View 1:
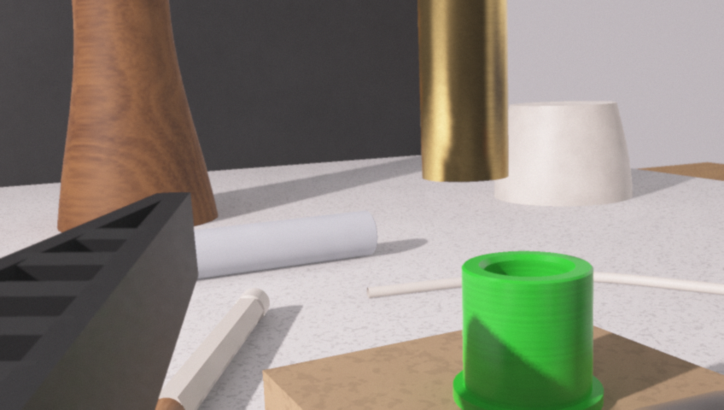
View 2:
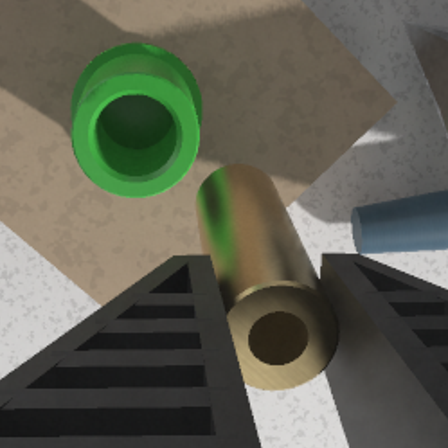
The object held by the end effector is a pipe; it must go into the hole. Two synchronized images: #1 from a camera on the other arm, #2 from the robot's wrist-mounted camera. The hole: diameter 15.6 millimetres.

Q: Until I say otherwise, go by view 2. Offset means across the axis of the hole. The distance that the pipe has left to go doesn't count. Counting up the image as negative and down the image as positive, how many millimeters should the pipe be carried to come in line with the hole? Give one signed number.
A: -7.2 mm
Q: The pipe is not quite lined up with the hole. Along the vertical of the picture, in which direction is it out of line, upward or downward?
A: Downward
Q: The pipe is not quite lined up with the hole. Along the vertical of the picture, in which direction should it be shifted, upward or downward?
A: Upward
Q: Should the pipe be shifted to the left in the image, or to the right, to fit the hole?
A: It should be shifted to the left.
